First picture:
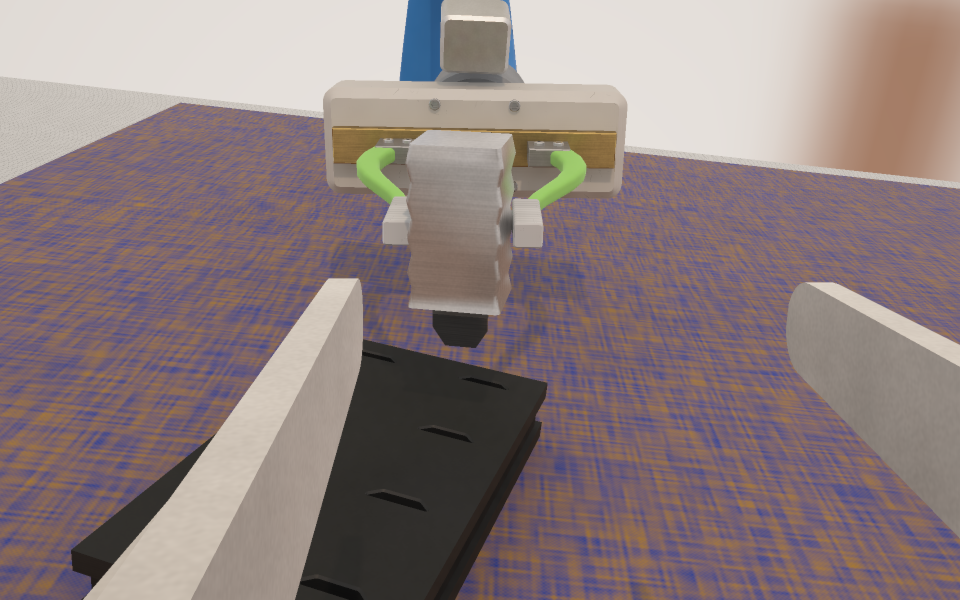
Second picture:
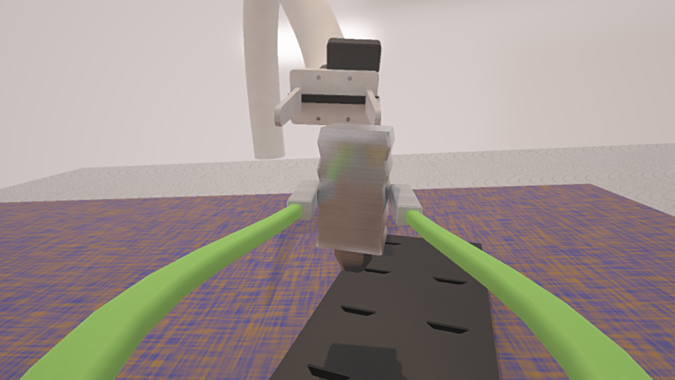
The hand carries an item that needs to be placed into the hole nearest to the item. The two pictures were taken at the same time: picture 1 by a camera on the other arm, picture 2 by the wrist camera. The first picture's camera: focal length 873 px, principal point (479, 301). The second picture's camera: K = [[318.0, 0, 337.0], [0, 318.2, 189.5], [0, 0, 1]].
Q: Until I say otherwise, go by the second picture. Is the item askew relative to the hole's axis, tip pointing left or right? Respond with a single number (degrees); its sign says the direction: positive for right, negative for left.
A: -5
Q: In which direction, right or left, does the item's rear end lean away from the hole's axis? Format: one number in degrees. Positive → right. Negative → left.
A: 5
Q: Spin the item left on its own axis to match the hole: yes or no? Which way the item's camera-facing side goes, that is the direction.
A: Yes
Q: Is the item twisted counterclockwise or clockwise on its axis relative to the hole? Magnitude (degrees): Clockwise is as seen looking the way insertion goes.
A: 7° counterclockwise
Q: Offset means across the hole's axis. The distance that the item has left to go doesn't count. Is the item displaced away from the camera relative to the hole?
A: No
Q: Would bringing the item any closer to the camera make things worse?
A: Yes
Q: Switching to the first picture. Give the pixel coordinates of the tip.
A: (460, 345)
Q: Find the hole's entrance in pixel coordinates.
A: (447, 432)
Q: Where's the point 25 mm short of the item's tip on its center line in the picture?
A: (461, 270)
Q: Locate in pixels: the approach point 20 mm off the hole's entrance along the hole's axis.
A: (453, 376)
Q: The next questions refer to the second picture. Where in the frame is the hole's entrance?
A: (357, 310)
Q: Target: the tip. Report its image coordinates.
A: (351, 270)
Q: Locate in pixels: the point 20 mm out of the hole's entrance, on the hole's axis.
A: (355, 275)
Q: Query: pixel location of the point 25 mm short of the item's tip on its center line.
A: (354, 220)
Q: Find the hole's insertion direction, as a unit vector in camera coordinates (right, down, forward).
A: [0.06, 0.96, 0.28]
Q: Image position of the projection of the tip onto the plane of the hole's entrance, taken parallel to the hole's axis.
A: (354, 321)
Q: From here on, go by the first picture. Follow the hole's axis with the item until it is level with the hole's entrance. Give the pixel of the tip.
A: (452, 421)
